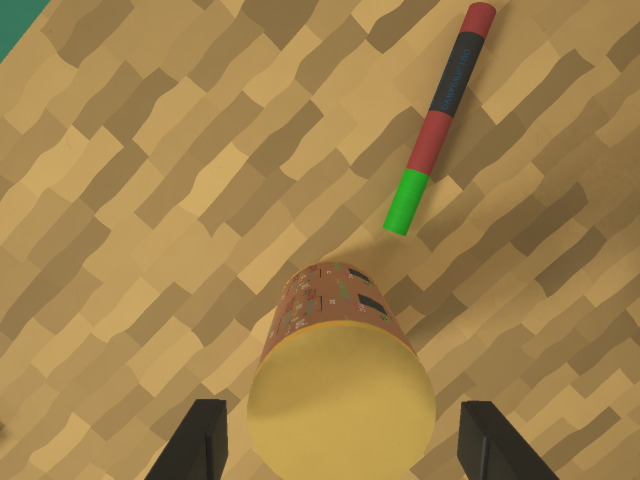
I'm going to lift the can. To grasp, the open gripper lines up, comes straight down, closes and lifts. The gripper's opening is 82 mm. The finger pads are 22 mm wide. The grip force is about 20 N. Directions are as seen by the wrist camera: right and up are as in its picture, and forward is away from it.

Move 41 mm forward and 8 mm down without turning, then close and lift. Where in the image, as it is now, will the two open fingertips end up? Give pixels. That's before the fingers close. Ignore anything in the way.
(249, 397) and (423, 398)

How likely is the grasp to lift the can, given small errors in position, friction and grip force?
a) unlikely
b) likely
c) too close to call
b

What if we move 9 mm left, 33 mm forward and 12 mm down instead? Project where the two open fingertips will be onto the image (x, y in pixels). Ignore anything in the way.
(227, 413) and (410, 414)

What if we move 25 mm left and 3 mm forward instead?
(161, 423) and (387, 424)
